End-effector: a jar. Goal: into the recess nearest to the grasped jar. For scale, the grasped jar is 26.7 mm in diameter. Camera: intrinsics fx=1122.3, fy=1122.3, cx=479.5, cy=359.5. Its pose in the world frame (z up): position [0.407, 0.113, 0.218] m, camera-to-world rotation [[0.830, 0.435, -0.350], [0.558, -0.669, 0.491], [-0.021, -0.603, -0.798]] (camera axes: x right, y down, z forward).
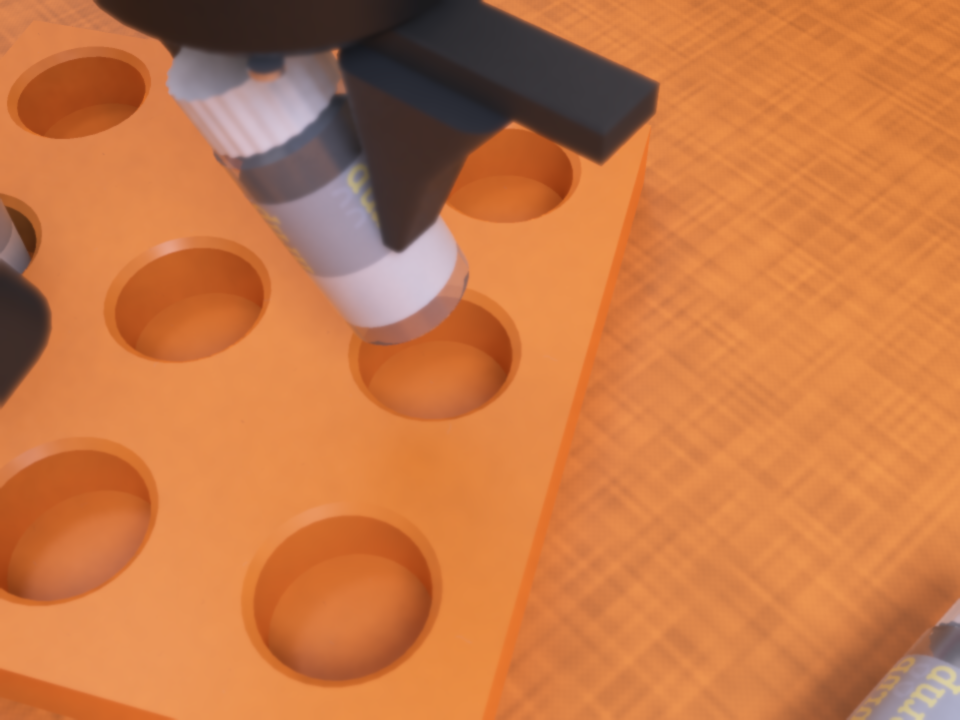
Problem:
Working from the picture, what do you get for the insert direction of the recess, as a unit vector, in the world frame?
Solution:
[0.00, 0.00, -1.00]
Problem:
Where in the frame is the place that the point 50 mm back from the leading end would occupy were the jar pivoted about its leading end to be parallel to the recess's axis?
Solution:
(390, 98)
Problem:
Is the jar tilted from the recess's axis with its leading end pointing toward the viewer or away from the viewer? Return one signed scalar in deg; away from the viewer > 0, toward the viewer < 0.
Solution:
-5
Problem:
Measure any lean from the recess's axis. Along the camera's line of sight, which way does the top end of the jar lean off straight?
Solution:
Away from the camera
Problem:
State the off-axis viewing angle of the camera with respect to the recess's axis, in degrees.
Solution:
38°
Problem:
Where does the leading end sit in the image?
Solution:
(411, 297)
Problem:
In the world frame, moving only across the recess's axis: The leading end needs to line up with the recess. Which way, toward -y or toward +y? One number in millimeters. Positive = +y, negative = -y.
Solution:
8
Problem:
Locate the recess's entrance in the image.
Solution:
(434, 349)
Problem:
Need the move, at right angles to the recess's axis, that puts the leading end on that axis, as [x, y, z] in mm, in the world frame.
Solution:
[-2.0, 8.2, 0.0]
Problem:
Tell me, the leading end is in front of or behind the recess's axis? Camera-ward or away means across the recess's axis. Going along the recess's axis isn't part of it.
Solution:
in front
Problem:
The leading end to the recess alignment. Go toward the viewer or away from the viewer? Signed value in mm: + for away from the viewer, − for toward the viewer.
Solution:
8
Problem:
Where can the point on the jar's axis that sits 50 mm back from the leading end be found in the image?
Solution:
(278, 109)
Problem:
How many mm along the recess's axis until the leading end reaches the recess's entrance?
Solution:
27 mm
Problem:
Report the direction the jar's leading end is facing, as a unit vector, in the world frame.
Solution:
[0.35, 0.17, -0.92]
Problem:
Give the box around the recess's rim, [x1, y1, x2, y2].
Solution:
[357, 291, 511, 413]
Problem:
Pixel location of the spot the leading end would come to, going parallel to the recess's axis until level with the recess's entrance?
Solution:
(420, 378)
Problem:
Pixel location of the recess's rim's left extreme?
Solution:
(357, 357)
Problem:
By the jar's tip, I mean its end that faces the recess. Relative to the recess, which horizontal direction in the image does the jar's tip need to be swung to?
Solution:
Left
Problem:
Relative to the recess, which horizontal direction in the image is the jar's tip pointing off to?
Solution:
Right
